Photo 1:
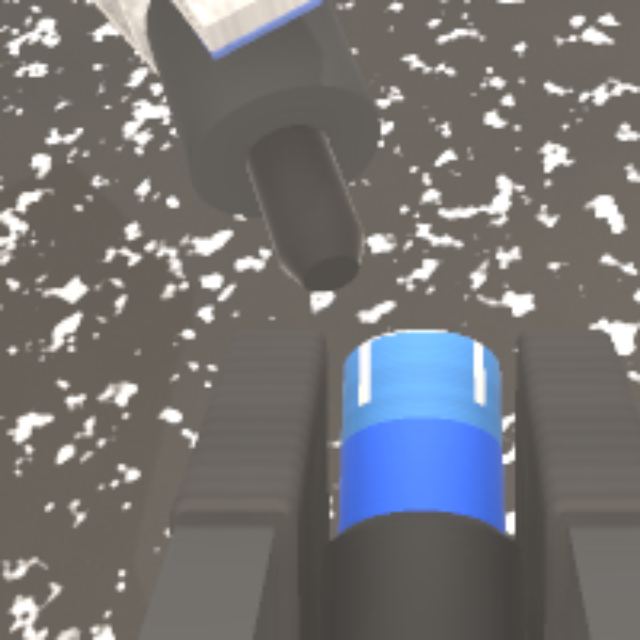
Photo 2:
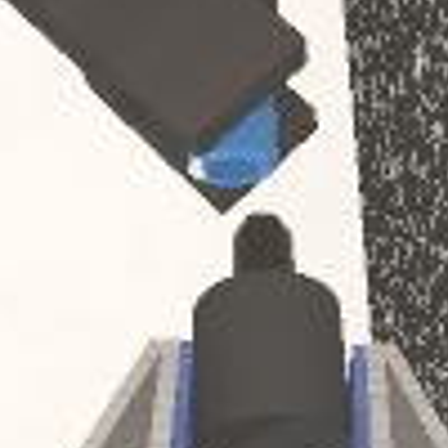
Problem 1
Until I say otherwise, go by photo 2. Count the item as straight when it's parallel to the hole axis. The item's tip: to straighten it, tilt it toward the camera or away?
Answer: Toward, by 19°.

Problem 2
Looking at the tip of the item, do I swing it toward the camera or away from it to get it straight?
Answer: Toward

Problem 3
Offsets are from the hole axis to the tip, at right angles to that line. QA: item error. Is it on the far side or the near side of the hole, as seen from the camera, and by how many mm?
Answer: Near side, 9 mm

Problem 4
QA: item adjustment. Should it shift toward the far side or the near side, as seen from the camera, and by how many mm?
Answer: Far side, 9 mm

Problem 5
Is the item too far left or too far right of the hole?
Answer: right
